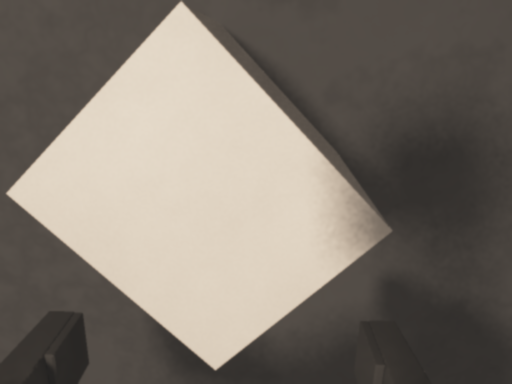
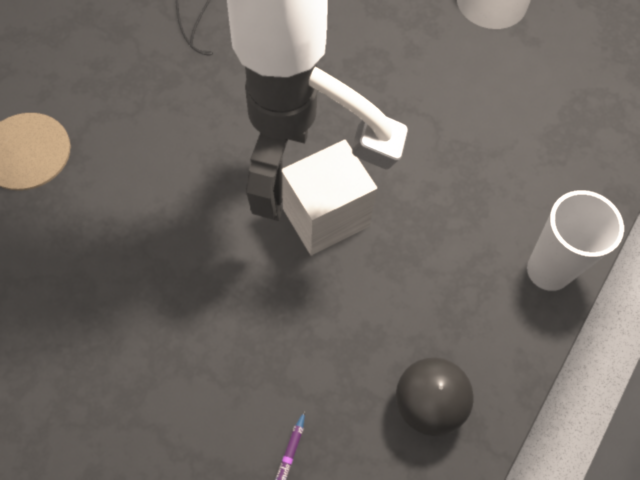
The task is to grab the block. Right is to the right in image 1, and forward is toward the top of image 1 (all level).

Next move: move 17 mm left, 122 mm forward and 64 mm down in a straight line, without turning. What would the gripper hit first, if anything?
The block
